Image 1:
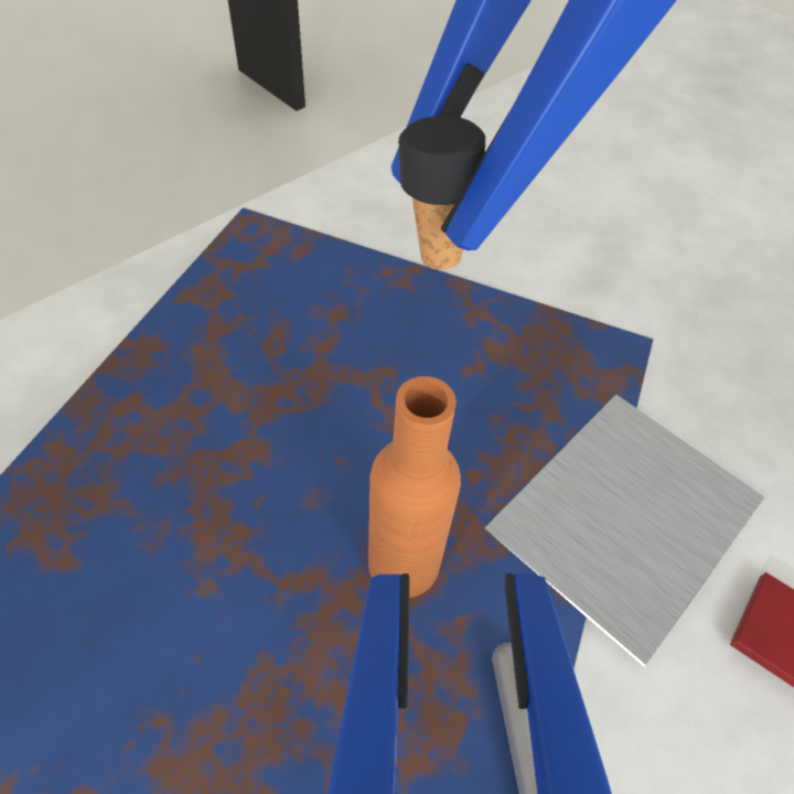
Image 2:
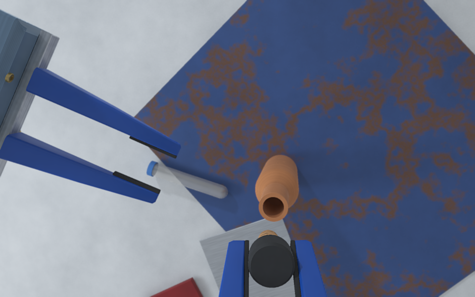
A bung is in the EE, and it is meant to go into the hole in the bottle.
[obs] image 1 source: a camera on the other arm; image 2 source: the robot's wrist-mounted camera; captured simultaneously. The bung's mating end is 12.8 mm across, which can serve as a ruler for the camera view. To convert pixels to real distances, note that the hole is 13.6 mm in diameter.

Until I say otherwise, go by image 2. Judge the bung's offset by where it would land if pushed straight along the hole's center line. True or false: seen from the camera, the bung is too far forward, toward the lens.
True
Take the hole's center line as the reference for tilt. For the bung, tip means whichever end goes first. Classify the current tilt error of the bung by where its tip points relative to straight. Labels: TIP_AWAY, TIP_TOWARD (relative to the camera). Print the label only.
TIP_AWAY
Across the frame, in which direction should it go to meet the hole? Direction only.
left
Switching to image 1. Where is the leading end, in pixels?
(441, 256)
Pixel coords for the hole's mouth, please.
(426, 400)
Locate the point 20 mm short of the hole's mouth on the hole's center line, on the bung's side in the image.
(431, 358)
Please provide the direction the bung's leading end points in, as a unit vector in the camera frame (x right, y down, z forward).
[0.04, 0.64, 0.76]
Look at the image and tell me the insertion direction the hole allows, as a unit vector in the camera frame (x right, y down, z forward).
[-0.05, 0.58, 0.81]
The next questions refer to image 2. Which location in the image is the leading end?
(268, 240)
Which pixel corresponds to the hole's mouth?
(273, 207)
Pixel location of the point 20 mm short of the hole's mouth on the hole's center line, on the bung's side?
(271, 217)
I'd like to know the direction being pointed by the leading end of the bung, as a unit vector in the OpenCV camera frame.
[0.04, -0.06, 1.00]
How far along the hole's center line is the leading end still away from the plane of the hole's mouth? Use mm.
58 mm
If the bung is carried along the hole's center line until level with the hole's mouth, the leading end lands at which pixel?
(274, 206)
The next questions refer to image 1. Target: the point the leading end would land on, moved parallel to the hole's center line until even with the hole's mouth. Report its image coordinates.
(423, 398)
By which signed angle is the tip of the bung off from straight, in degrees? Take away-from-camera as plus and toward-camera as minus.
-4°
